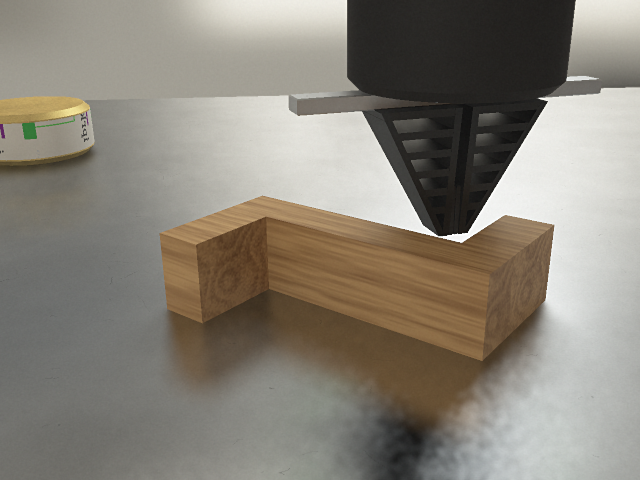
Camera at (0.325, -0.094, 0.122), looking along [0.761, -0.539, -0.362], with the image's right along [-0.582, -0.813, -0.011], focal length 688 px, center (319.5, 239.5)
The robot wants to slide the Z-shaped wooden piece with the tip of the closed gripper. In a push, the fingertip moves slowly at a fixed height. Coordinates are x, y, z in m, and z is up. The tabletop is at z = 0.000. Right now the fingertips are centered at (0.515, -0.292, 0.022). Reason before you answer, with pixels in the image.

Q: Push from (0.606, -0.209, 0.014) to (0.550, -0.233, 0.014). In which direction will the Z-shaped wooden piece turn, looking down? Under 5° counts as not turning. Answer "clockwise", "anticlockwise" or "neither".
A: Center of mass: (358, 267)
Path: (170, 228) to (280, 254)
The line of the push goes through the center of mass.
That leaves almost no lever to turn it.
Answer: neither
